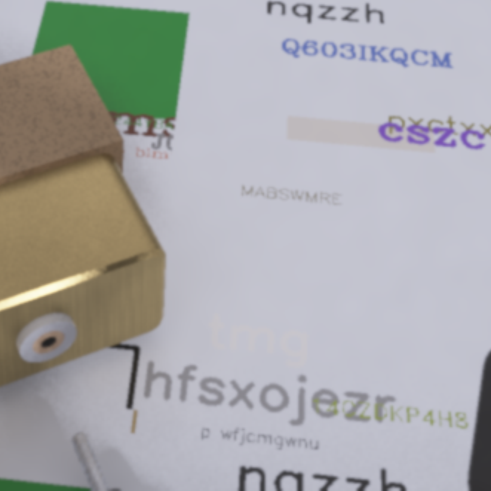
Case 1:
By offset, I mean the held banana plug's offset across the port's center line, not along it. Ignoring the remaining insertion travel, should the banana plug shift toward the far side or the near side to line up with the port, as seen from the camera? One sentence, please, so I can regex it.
It should shift toward the near side.
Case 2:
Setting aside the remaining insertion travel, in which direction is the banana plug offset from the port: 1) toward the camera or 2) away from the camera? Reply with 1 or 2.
2
